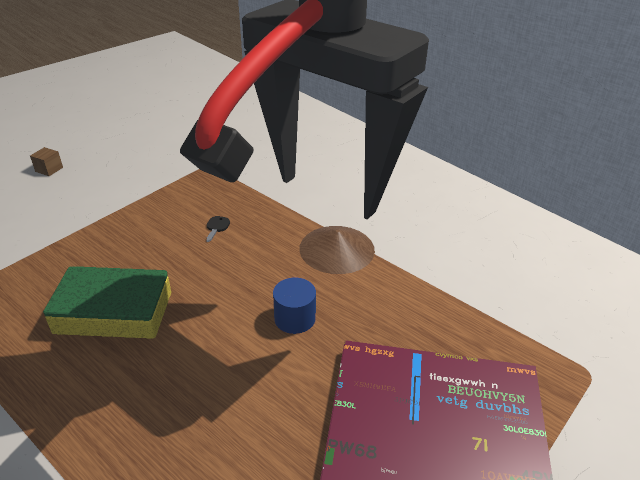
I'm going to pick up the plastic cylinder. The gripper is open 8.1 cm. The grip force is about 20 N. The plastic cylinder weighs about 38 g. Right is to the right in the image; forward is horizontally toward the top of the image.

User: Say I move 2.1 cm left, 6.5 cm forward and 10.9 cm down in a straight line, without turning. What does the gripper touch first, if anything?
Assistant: Nothing
